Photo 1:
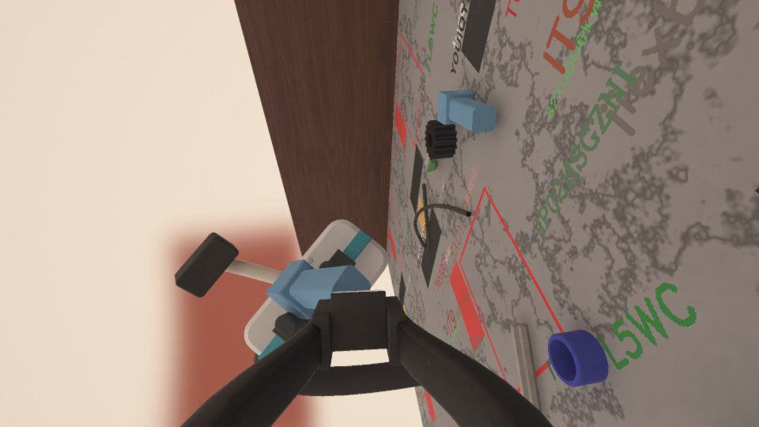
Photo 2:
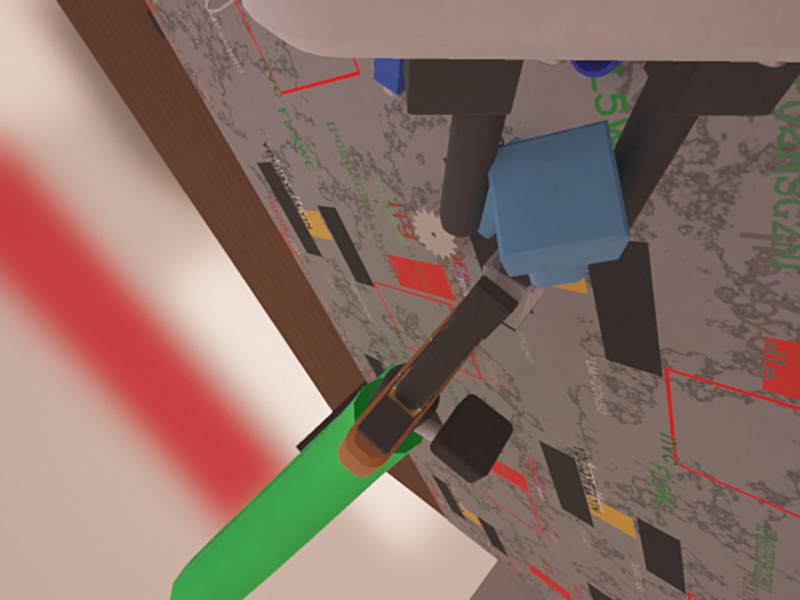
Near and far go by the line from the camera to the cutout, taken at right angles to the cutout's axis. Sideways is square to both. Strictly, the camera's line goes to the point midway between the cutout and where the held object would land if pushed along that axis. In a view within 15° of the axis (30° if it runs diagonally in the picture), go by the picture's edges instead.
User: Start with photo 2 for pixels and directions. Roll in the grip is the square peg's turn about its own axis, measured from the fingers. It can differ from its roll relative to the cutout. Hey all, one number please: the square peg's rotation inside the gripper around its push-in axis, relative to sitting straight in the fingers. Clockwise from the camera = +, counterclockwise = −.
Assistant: -5°
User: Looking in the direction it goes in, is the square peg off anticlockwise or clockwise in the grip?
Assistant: anticlockwise
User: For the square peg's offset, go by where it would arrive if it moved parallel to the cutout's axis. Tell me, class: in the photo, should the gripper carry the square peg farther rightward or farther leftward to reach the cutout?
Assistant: It should carry it farther leftward.
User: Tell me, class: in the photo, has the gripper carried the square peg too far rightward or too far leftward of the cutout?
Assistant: It has carried it too far rightward.
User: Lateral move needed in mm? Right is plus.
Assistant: -11.2 mm
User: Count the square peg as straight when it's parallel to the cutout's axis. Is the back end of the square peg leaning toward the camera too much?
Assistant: Yes
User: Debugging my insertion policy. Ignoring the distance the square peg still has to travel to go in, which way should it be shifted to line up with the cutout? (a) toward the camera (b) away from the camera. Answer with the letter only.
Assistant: b
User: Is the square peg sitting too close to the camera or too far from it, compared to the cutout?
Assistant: Too close
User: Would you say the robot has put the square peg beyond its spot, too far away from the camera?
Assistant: No
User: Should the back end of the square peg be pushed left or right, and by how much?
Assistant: Right, 6°
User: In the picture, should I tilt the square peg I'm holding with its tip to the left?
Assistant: Yes
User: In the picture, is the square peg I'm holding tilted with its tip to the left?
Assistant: No
